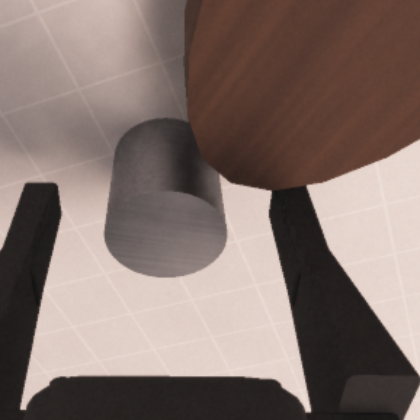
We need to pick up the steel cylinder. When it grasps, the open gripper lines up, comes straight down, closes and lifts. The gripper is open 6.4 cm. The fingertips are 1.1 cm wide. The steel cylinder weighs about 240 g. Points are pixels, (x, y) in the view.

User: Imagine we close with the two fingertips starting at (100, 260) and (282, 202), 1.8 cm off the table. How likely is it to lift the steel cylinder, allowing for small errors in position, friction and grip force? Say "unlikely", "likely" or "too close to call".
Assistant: too close to call
